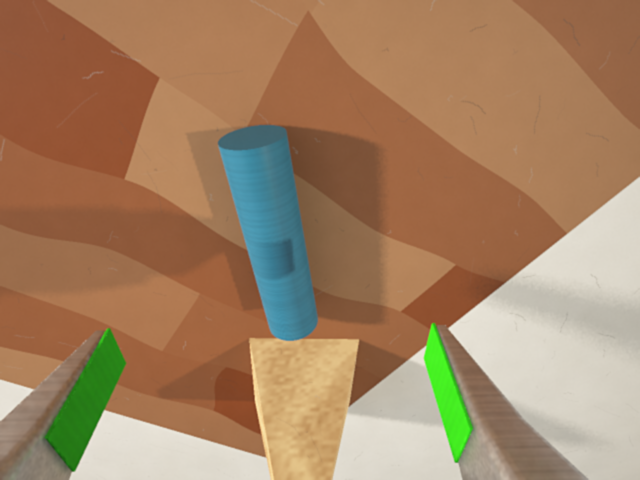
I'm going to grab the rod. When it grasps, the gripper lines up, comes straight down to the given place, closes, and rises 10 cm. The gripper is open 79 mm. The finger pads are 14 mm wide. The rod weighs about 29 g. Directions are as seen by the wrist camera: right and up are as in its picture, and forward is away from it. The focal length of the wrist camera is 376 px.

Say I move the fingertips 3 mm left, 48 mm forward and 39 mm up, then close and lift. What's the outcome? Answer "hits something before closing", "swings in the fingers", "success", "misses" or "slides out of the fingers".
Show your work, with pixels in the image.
Open fingertips: (177, 207) and (383, 205)
Their height above the table: 2 mm
Way in: clear.
The fingers overlap it by 20 mm from their tips.
Width at the pads: 22 mm
Once gripped, the pads press on it head-on.
Weight: about 29 g
Center of mass: (276, 244), 12 mm horizontally from the middle of where it's gripped
The pads can hold that.
Answer: success

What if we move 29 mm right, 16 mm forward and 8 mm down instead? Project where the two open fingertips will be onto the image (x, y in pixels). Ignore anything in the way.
(244, 356) and (507, 352)

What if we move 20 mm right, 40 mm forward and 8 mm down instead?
(232, 336) and (450, 333)

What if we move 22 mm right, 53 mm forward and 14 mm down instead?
(245, 343) and (443, 340)

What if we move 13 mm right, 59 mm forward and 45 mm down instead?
(225, 415) and (417, 411)
